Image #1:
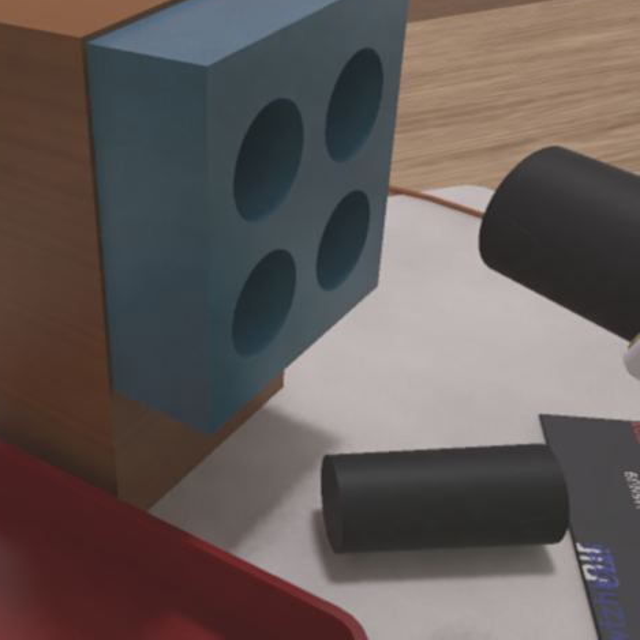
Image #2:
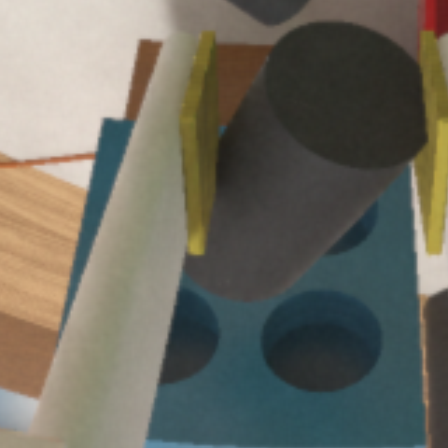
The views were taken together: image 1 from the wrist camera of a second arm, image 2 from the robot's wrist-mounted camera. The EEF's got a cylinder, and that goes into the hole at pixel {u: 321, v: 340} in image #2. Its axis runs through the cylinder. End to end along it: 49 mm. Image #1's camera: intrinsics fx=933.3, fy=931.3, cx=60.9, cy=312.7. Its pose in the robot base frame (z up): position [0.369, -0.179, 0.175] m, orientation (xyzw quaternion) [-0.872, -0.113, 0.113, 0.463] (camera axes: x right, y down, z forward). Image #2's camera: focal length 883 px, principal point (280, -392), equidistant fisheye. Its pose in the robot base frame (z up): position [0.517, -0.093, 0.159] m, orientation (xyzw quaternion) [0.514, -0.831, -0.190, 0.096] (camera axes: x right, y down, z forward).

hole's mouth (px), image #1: (269, 161)
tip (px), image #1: (529, 210)
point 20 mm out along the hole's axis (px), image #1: (368, 187)
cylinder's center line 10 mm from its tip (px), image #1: (580, 233)
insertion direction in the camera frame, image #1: [-0.73, -0.32, 0.61]
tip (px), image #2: (239, 239)
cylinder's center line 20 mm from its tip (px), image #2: (279, 190)
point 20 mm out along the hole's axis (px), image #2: (323, 308)
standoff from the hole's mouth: 42.6 mm
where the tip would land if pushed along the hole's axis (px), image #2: (252, 320)
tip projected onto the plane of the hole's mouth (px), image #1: (307, 156)
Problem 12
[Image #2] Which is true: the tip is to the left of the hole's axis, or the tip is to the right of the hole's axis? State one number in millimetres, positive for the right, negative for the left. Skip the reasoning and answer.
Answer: -13.3
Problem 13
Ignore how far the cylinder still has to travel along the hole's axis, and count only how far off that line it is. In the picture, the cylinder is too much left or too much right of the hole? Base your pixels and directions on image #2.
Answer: Too much left
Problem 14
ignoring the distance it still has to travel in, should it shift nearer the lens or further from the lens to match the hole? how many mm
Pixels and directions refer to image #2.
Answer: nearer the lens, 5.4 mm
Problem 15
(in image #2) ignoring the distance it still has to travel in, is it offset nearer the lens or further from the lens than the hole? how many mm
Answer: further from the lens, 5.4 mm
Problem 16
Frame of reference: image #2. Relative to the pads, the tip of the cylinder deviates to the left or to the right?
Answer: left
